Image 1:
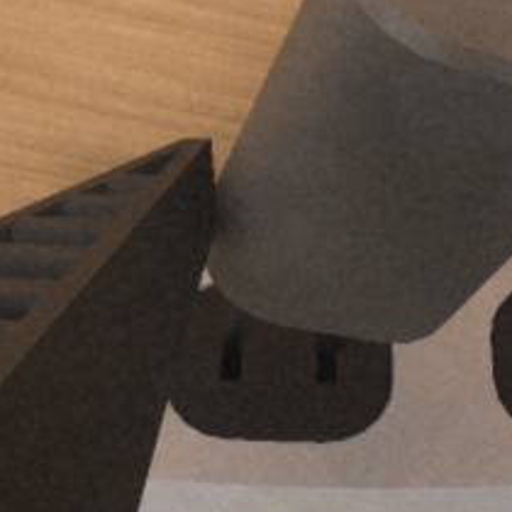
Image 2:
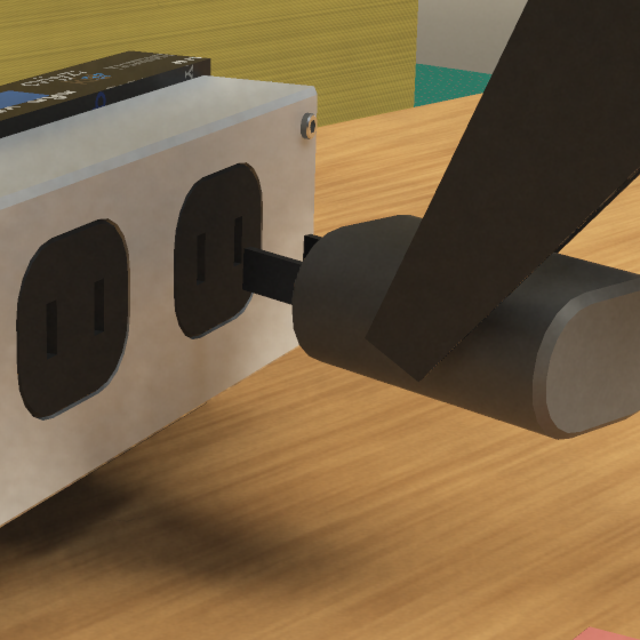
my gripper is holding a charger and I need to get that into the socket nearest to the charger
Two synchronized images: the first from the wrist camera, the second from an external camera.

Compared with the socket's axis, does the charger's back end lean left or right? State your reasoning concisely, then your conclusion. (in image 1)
Leading end at [282, 324]
50 mm back along its center line: [457, 79]
If it were straight, that would be at [261, 63]
The difference has a component of 197.4 px right
At about 11.6 px/mm, that's 197.4 / 11.6 = 17.0 mm
Its back end leans asin(17.0 / 50) = 20° that way, so its leading end points left
Final answer: Right
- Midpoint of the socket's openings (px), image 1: [279, 357]
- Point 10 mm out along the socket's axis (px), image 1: [275, 325]
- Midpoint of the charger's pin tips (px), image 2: [275, 260]
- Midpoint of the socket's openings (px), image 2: [219, 250]
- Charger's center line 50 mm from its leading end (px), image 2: [540, 338]
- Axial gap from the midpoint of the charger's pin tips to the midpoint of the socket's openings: 9.6 mm
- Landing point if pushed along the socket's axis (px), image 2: [217, 253]
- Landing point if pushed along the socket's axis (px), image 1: [285, 355]
